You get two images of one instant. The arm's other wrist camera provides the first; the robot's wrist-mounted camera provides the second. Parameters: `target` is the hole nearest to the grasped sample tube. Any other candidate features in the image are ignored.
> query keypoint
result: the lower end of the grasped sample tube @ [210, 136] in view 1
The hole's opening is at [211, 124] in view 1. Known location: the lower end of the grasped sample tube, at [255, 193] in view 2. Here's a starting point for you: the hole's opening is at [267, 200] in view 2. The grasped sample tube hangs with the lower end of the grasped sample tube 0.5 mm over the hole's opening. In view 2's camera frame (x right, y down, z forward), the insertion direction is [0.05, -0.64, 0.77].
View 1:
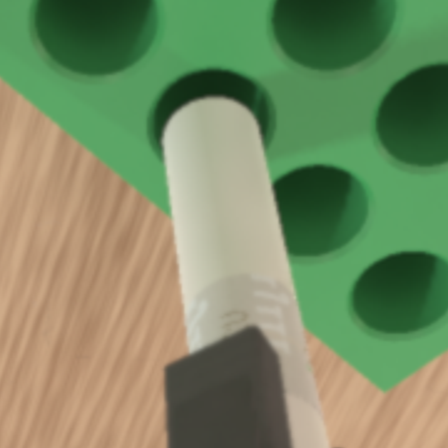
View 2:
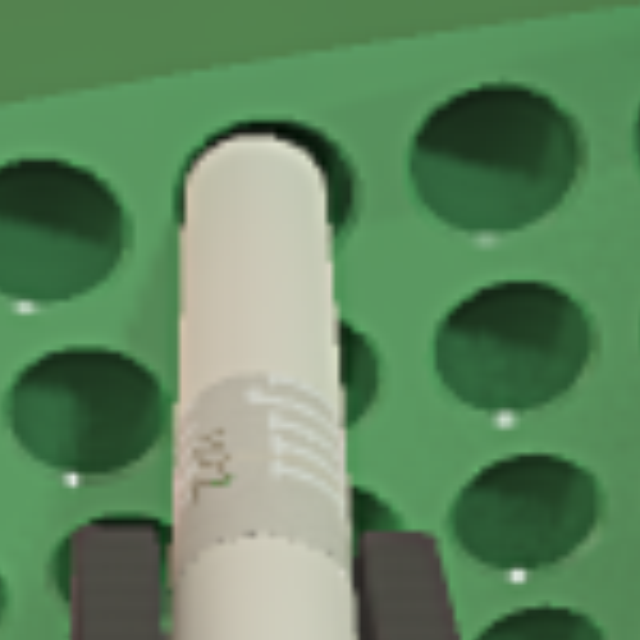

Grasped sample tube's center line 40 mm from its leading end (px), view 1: [236, 282]
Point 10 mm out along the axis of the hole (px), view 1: [215, 155]
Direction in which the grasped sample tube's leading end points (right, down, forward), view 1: [-0.04, -0.69, 0.73]
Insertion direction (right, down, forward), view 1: [-0.01, -0.66, 0.75]
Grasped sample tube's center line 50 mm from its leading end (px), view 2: [260, 454]
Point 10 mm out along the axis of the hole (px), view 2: [273, 245]
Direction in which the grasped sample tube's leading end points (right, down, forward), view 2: [0.09, -0.64, 0.77]
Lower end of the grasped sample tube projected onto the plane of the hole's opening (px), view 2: [255, 191]
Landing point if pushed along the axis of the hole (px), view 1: [210, 134]
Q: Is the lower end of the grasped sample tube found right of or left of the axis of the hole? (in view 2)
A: Left
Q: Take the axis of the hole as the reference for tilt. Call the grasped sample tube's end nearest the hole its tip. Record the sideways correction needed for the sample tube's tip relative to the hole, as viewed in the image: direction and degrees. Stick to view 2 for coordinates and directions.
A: Left, 3°
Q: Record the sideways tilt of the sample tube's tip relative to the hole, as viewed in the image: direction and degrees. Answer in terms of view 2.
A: Right, 3°
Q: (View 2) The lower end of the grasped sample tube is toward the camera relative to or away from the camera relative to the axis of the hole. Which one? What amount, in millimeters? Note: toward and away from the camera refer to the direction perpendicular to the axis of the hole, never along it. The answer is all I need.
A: Toward, 1 mm
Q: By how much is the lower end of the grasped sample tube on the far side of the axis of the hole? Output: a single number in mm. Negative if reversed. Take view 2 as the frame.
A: -1
